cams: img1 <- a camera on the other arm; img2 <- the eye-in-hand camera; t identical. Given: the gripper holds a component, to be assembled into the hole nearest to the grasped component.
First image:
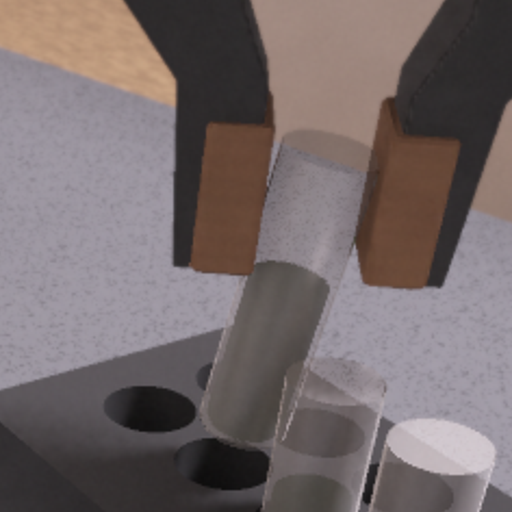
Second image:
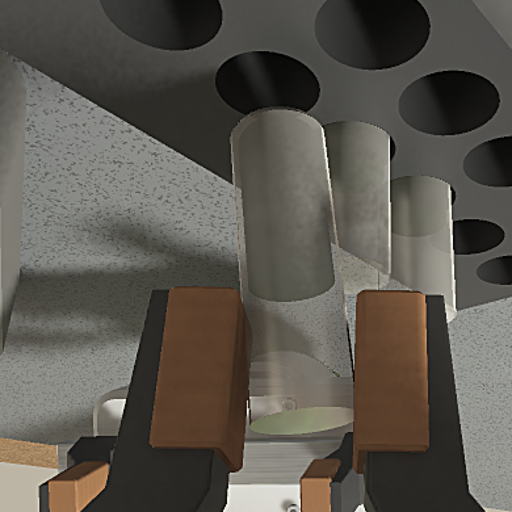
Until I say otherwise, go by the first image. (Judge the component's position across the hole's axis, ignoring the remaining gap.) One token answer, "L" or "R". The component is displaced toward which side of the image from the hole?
R
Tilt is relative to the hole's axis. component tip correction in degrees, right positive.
8
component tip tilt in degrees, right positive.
-8
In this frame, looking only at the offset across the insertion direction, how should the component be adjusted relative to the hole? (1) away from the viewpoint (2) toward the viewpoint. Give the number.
1
